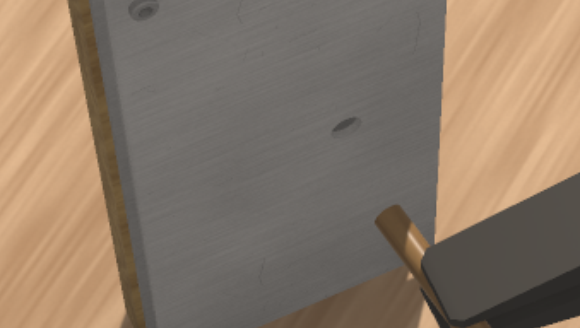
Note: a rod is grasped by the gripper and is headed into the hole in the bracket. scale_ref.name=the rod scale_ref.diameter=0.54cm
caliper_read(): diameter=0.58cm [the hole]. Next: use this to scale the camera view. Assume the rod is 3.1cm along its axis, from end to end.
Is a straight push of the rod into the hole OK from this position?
Not yet. Tilt the rod's rear end 6.8° left and 3.8° closer to the camera, pivoting on its tip. Shift the rod 1 mm right and 4 mm closer to the camera. Then push it straight in.
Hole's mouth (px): (346, 128)
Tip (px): (387, 215)
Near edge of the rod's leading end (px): (384, 209)
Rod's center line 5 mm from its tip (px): (403, 236)
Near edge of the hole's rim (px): (342, 121)
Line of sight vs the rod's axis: 67.9°
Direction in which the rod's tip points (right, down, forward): [-0.56, -0.74, 0.37]
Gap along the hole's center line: 16 mm
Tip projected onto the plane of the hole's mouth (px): (346, 141)
